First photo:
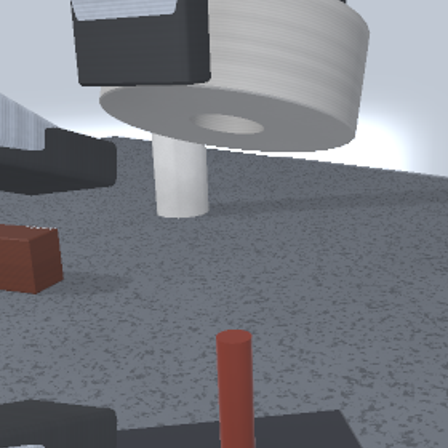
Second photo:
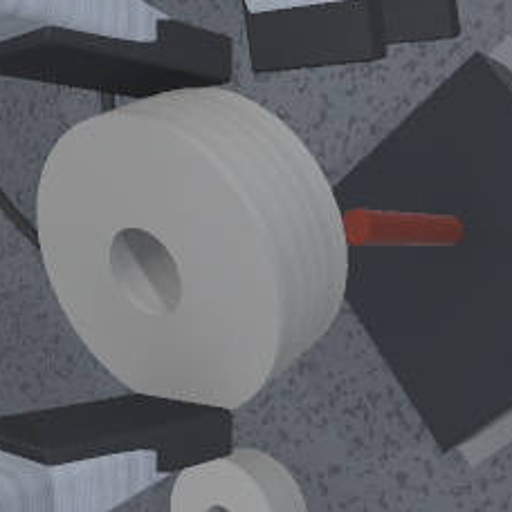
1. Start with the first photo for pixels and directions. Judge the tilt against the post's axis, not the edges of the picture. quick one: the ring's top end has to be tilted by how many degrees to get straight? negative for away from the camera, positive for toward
+19°
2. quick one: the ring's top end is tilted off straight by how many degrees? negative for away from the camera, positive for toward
-19°
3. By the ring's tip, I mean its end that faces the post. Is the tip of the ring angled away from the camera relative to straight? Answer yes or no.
no
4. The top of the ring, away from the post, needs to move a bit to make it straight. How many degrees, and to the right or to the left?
10° to the left
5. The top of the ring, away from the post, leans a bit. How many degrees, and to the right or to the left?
10° to the right
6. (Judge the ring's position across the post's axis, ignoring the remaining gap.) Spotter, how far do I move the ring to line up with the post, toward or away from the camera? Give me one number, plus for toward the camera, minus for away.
+1 mm
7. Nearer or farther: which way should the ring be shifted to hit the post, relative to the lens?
Nearer
